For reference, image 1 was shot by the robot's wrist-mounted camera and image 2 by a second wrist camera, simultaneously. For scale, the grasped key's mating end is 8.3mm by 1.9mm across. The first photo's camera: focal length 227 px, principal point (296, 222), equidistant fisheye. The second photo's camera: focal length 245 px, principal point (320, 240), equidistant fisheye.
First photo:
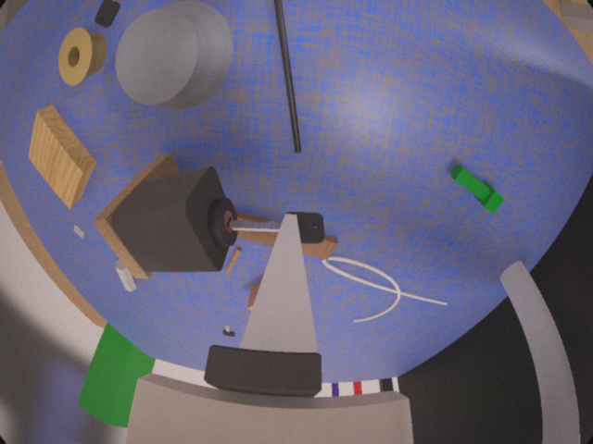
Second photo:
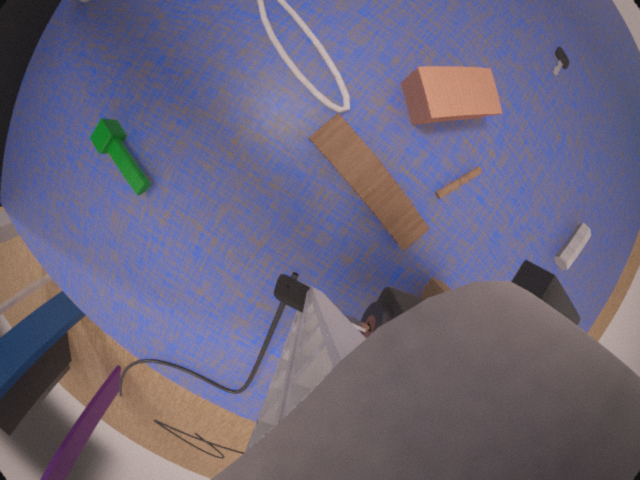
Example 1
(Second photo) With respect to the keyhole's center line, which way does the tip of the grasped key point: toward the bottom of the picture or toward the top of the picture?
down
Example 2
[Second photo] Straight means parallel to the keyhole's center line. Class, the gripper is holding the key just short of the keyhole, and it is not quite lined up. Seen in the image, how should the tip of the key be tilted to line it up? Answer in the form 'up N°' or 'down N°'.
up 8°
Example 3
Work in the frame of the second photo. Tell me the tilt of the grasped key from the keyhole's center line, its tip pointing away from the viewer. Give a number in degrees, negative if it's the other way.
5
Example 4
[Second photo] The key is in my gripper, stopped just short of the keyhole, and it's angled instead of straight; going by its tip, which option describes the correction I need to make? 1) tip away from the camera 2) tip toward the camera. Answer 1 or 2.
2
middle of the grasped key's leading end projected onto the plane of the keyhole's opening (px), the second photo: (370, 329)
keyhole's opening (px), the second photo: (369, 326)
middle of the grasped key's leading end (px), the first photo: (229, 224)
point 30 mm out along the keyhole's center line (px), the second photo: (321, 312)
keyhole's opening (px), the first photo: (229, 221)
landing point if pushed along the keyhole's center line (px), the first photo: (228, 224)
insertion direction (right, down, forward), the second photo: [0.93, 0.35, 0.13]
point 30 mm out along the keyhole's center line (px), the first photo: (275, 216)
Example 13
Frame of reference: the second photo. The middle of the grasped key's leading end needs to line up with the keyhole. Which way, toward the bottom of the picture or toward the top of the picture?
up
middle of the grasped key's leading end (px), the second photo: (368, 328)
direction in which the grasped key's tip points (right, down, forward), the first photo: [-1.00, -0.03, 0.00]
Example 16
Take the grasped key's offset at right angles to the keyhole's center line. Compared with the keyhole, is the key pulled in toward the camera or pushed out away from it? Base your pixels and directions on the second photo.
Pulled in
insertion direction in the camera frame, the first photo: [-0.99, 0.10, 0.11]
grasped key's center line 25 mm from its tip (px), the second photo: (331, 311)
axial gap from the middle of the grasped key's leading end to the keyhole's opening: 1 mm
